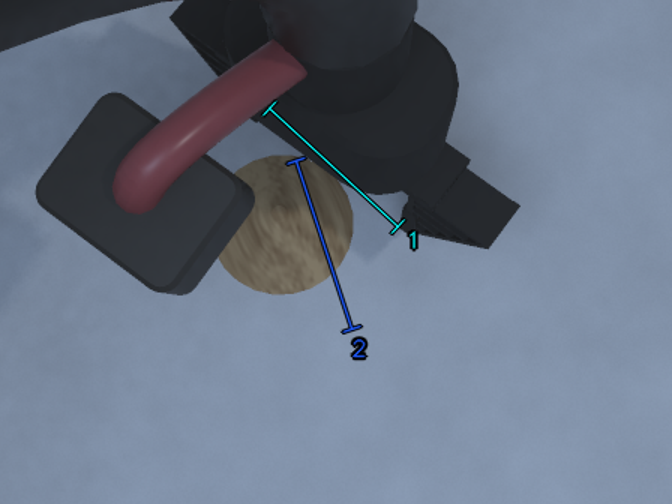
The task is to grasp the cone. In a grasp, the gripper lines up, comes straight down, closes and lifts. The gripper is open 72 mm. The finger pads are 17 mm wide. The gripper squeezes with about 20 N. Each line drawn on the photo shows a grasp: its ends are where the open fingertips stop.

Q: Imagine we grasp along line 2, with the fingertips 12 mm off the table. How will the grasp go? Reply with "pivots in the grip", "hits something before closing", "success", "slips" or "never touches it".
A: slips
